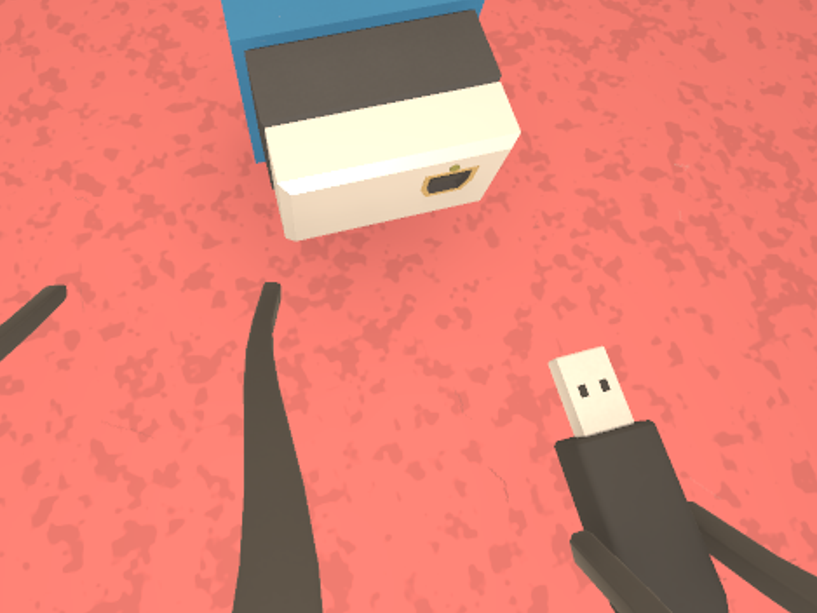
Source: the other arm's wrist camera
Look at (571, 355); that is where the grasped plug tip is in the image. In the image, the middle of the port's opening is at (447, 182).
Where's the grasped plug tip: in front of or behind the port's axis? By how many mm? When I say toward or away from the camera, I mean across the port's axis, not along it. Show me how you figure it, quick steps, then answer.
Tip at (571, 355), port at (447, 182)
Gap along the axis ≈ 37.9 mm
Pushed straight in, it lands at (494, 153)
Its miss has a component of 11.3 px toward the viewer
Scale that way ≈ 1.91 px/mm
Offset = 11.3 / 1.91 = 5.9 mm
So: In front, 5.9 mm
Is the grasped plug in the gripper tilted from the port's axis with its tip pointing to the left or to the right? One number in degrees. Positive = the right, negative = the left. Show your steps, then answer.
Tip at (571, 355)
30 mm back along its center line: (649, 559)
If it were straight, that would be at (649, 559)
The difference has a component of 0.0 px to the left
At about 7.21 px/mm, that's 0.0 / 7.21 = 0.0 mm
Its back end leans asin(0.0 / 30) = 0° that way
So: 0
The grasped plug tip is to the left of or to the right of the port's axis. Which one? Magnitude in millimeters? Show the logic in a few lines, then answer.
Tip at (571, 355), port at (447, 182)
Gap along the axis ≈ 37.9 mm
Pushed straight in, it lands at (494, 153)
Its miss has a component of 53.8 px to the right
Scale that way ≈ 5.35 px/mm
Offset = 53.8 / 5.35 = 10.1 mm
So: Right, 10.1 mm
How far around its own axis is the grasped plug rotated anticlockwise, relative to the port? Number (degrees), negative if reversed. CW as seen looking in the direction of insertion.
+2
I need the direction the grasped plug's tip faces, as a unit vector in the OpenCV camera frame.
[-0.24, -0.90, 0.36]
